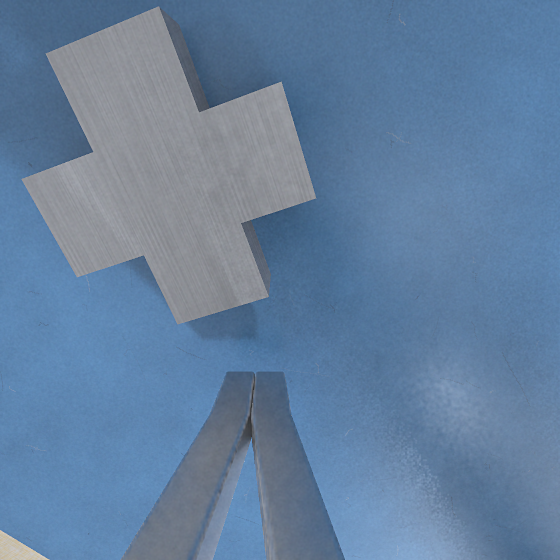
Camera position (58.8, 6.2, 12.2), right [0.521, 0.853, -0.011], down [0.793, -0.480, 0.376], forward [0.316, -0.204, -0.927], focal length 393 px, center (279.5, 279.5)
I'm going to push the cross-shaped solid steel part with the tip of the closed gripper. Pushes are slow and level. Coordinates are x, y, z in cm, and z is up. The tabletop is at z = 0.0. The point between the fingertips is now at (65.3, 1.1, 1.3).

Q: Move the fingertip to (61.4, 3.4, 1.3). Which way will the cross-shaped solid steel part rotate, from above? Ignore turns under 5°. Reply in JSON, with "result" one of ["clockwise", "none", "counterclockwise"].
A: {"result": "counterclockwise"}

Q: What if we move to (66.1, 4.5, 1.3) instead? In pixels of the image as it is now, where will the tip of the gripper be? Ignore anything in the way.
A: (358, 357)

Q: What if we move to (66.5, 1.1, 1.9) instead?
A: (274, 421)

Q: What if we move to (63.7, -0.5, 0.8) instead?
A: (191, 363)
